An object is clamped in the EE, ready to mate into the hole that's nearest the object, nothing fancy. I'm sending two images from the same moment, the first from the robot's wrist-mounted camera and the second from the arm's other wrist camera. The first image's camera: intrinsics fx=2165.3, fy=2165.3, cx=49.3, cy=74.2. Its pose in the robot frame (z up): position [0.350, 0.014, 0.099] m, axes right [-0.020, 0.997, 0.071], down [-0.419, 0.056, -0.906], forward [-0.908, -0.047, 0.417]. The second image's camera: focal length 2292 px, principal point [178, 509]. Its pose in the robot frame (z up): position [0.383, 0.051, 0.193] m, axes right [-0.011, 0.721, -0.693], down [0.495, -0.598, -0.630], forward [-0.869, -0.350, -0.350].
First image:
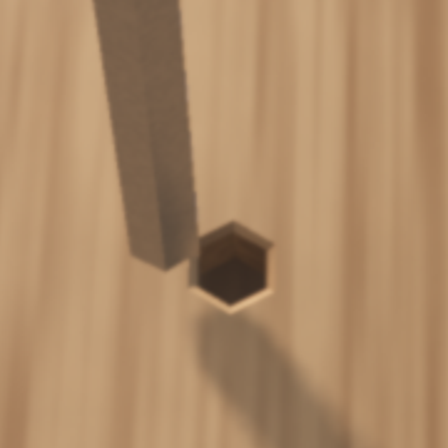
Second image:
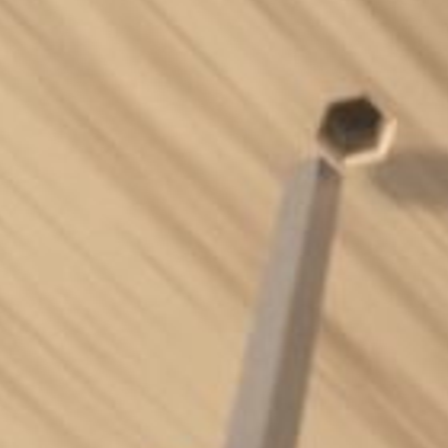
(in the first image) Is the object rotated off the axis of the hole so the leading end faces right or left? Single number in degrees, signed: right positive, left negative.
-1
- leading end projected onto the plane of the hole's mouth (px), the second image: [314, 161]
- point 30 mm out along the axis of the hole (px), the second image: [352, 329]
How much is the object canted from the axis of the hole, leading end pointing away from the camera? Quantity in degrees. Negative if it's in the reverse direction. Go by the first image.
-5
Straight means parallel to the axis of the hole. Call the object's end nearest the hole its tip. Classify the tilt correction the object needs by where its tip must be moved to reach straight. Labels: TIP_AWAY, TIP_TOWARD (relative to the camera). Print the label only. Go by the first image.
TIP_AWAY
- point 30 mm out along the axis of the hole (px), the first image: [214, 50]
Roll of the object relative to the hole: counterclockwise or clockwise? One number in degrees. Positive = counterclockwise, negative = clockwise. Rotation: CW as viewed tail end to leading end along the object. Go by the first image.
5
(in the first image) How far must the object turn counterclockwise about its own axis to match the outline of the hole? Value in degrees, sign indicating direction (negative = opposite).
-5
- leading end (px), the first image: [164, 238]
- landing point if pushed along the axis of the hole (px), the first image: [168, 260]
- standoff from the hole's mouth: 4 mm
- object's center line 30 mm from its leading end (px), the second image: [275, 367]
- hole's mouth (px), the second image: [356, 130]
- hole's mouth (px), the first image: [231, 266]
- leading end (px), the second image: [312, 183]
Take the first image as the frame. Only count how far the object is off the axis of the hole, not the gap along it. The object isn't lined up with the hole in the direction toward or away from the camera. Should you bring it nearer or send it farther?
Nearer
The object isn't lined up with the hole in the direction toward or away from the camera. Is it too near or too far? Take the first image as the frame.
Too far
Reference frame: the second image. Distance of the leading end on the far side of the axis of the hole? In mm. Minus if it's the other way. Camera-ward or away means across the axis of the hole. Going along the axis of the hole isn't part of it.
2
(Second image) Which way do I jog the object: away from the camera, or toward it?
toward
